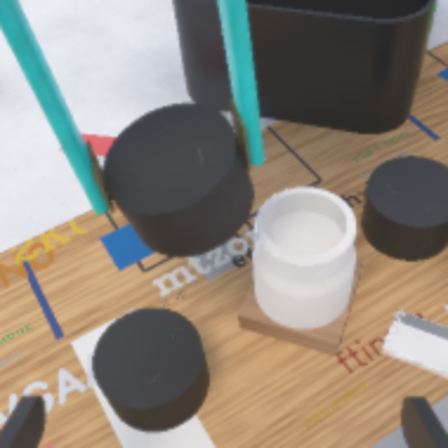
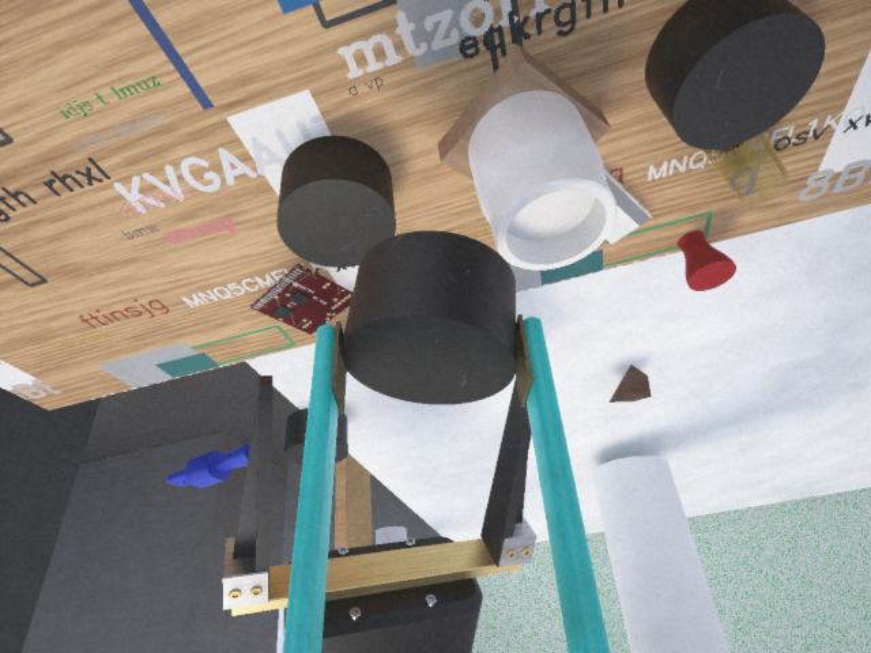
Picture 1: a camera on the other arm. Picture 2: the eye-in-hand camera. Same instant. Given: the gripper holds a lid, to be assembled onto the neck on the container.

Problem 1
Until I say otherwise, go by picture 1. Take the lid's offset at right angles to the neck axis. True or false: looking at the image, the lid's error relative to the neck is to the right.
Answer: False
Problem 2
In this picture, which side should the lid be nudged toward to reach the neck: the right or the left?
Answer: It should be nudged toward the right.
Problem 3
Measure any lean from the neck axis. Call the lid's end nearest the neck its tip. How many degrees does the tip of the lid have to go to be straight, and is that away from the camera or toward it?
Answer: 4.7°, toward the camera
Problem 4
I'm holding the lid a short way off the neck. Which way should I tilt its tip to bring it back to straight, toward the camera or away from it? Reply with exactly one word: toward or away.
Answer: toward
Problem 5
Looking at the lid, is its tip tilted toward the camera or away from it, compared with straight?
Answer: away
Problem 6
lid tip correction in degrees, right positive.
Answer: -10.3
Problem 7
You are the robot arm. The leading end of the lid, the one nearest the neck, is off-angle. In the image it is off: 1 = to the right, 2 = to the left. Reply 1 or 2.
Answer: 1
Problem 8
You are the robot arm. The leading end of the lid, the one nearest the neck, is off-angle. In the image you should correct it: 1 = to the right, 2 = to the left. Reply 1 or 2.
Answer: 2
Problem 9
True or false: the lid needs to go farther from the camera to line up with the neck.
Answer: True
